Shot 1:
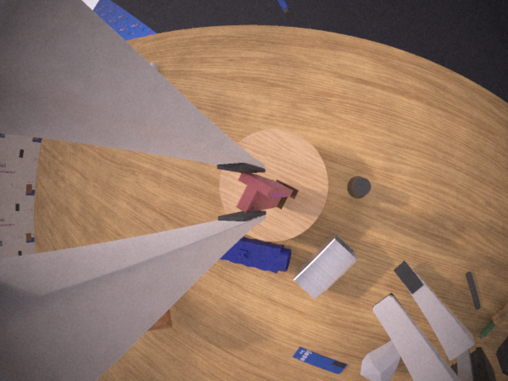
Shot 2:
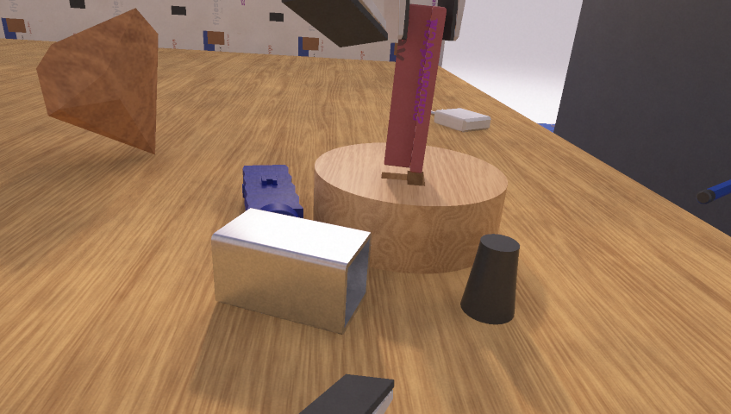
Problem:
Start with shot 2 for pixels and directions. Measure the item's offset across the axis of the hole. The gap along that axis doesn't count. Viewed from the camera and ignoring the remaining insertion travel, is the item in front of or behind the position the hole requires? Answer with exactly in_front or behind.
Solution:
behind

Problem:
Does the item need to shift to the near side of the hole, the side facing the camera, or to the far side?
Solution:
near

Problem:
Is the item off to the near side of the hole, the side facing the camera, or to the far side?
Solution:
far

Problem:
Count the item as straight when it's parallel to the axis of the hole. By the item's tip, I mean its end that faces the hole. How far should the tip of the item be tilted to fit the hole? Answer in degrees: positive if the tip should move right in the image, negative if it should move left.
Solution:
+2°

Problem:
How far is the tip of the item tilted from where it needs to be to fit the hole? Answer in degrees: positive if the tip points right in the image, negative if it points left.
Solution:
-2°

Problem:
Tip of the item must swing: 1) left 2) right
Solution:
2
